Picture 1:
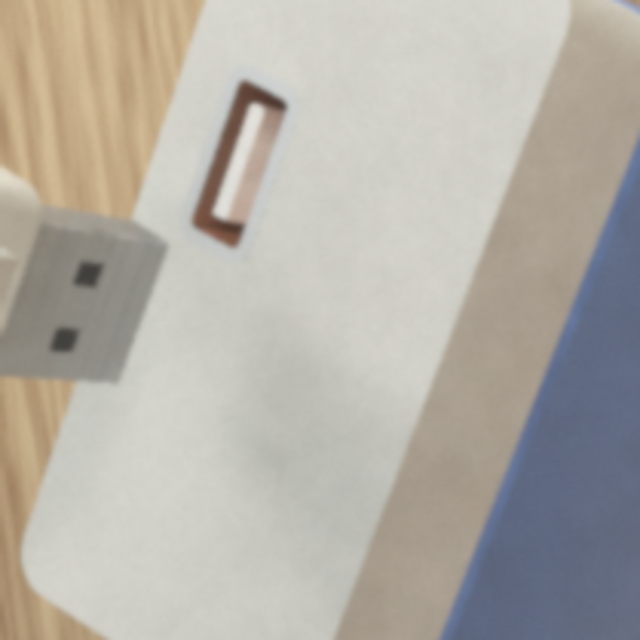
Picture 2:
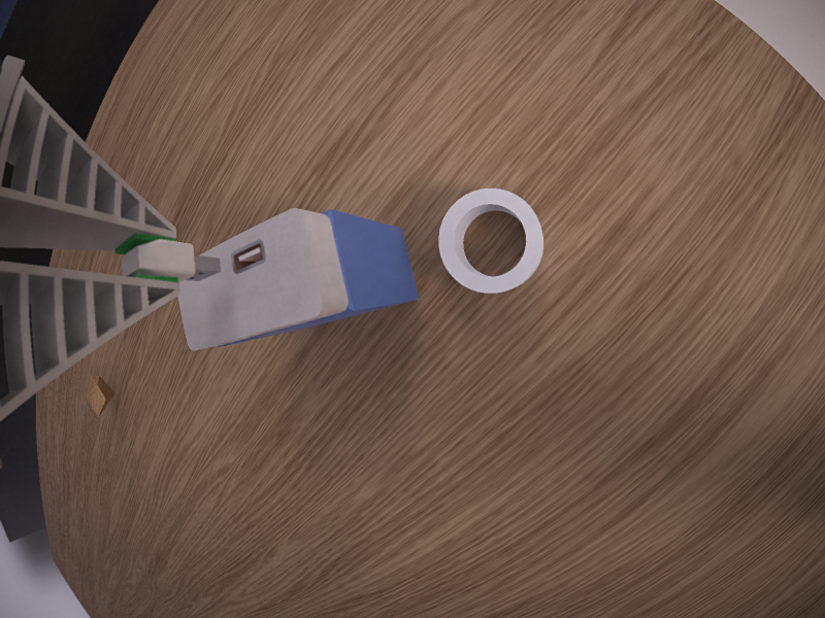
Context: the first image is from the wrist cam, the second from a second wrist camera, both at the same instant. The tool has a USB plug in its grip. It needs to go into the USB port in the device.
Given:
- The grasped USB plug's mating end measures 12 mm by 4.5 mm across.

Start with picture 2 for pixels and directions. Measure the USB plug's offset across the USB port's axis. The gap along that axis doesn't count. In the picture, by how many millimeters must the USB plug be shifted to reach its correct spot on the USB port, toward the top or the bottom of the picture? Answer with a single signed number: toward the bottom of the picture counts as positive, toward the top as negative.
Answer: -4.1 mm

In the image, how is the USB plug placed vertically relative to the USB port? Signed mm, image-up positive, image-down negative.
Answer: -4.1 mm

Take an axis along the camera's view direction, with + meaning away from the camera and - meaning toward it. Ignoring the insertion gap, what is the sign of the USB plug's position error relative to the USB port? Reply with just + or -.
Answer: +

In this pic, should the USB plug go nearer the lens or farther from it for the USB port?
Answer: Nearer

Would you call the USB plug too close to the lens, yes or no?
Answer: No

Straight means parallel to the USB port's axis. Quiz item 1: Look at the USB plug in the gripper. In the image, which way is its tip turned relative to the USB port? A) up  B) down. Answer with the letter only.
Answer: B
